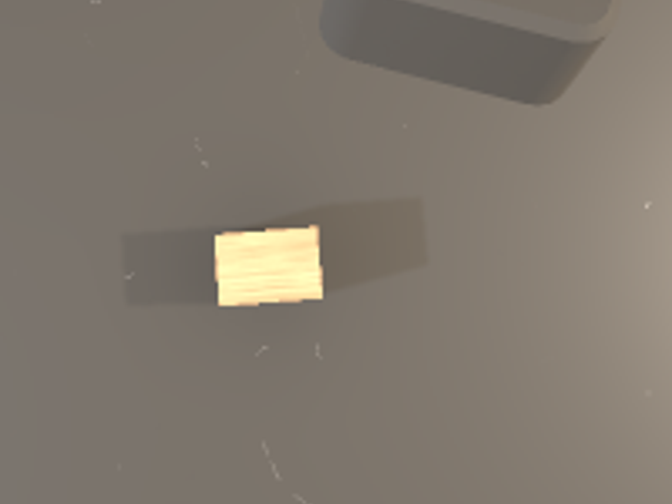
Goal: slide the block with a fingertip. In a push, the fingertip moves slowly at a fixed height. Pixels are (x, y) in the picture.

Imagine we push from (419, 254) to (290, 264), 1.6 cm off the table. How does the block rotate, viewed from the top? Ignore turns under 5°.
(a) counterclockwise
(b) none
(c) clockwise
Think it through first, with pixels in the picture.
In the picture, it goes mostly left.
The center of mass is at (267, 266).
The push's line passes through the center of mass.
Pushing left, through the center of mass, slides it with almost no turn.
Answer: b
